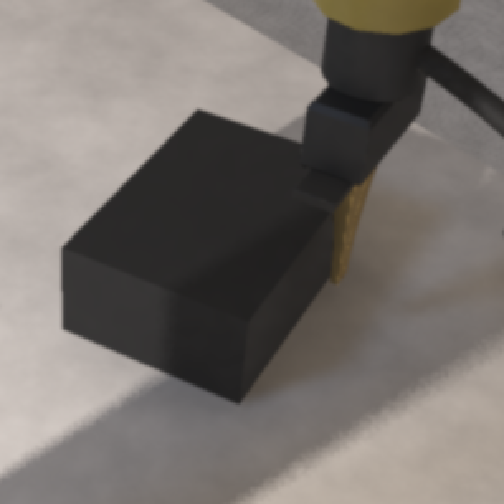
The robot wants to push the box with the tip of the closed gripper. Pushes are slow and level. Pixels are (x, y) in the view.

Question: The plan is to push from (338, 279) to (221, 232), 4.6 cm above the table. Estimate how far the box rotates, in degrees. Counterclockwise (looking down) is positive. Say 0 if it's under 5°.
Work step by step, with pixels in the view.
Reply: In the view, it goes mostly left.
The center of mass is at (216, 245). Projected to the push's height, it's at (218, 229).
The push's line passes through the center of mass.
Pushing left, through the center of mass, slides it with almost no turn.
Answer: 0
